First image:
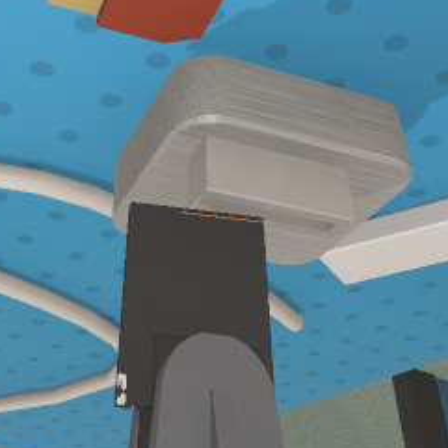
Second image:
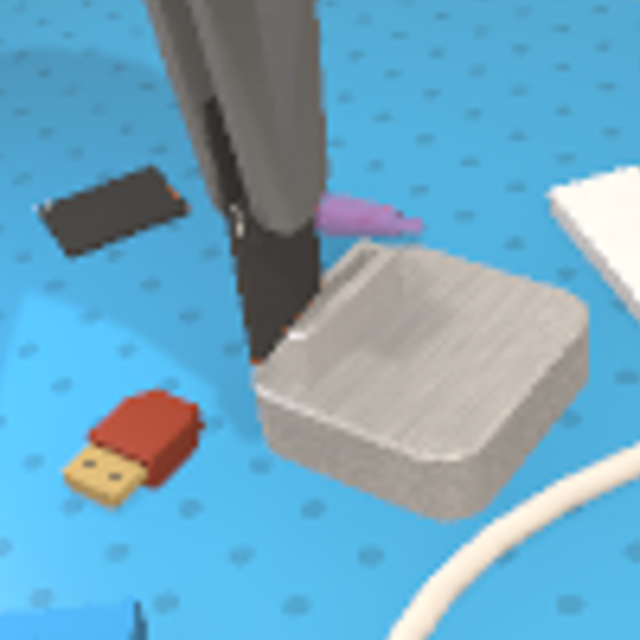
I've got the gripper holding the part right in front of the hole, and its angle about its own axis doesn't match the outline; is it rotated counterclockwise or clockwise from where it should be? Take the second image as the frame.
It's rotated 9° counterclockwise from where it should be.
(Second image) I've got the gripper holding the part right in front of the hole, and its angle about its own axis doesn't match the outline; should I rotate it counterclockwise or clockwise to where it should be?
Rotate it 9° clockwise.
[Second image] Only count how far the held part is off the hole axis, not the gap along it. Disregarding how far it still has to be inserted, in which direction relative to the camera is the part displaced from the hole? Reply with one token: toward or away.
toward
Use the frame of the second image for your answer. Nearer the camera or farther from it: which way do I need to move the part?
Farther from it.
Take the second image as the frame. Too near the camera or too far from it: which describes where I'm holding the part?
Too near the camera.
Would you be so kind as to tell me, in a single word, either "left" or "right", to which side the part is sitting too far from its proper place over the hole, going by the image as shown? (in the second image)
left
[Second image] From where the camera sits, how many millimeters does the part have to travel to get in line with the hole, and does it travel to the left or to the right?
9.3 mm, to the right
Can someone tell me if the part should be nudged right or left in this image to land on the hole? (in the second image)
It should be nudged right.
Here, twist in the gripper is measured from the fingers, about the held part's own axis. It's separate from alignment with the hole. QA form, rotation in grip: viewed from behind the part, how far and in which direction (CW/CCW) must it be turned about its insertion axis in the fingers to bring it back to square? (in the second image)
9° CW
